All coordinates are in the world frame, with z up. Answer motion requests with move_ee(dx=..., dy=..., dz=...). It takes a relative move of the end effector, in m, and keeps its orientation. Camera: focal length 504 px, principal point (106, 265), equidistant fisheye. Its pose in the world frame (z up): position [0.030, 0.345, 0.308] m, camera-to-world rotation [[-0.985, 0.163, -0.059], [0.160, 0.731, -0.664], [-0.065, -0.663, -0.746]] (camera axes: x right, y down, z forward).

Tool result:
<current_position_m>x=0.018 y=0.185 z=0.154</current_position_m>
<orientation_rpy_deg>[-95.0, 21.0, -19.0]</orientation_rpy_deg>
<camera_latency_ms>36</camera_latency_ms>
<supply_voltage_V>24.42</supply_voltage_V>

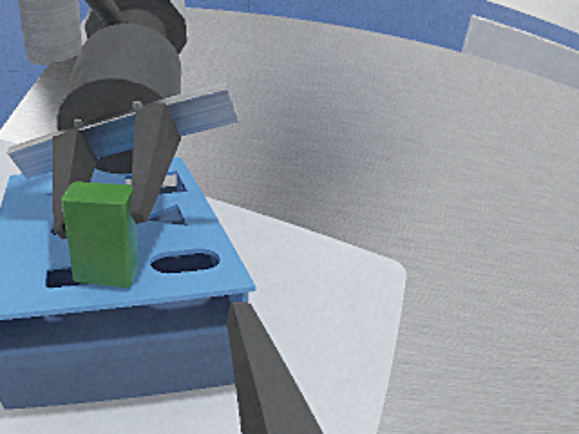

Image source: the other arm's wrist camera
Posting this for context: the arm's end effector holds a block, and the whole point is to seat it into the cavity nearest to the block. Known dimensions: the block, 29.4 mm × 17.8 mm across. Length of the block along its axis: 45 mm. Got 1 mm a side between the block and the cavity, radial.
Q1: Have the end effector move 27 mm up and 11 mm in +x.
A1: move_ee(dx=0.011, dy=0.000, dz=0.027)
